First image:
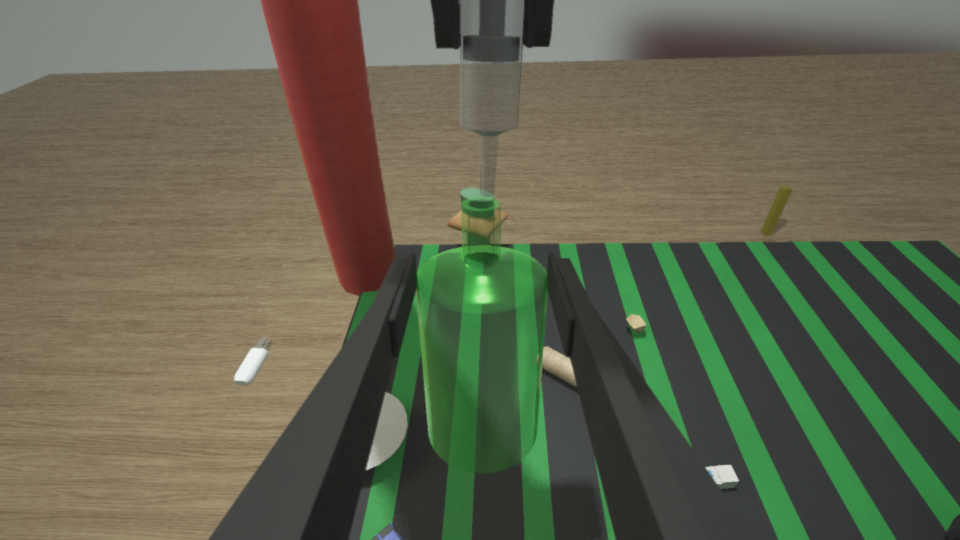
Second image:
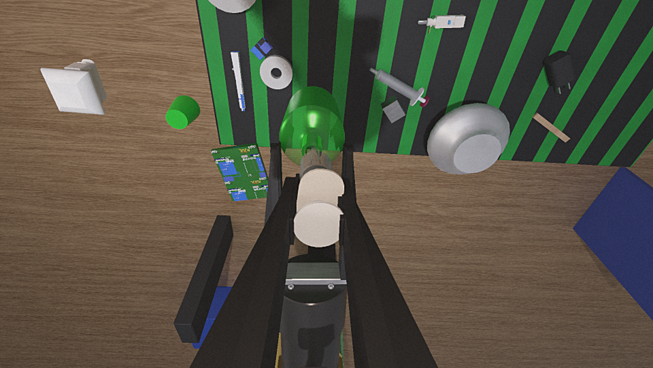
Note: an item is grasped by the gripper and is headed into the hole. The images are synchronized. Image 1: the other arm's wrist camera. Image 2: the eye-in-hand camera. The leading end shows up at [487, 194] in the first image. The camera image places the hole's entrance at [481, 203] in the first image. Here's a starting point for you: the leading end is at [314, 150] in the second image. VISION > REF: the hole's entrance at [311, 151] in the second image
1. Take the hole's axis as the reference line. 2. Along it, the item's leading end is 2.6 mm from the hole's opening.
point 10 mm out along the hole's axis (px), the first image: [481, 174]
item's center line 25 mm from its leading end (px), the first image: [489, 117]
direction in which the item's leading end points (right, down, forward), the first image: [-0.02, 0.87, 0.49]
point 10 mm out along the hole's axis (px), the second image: [311, 157]
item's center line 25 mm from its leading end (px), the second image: [315, 166]
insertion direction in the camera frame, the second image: [-0.03, -0.45, 0.89]
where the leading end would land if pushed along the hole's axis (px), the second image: [314, 149]
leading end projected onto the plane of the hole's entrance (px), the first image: [487, 201]
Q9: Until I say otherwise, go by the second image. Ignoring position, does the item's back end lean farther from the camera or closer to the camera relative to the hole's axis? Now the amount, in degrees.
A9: 0.6° farther
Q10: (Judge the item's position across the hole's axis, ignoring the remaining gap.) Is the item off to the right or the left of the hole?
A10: It's off to the right.
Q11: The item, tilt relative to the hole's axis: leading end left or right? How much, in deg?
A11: 1.6° left
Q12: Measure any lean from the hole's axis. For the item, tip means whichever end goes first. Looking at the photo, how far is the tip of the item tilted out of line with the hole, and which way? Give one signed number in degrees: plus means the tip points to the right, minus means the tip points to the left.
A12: -1.6°
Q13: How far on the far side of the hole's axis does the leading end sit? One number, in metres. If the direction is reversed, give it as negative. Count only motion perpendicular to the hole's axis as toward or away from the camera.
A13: -0.0018
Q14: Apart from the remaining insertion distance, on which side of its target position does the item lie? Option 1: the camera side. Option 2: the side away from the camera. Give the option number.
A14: 1
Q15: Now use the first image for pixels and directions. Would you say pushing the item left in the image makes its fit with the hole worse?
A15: No
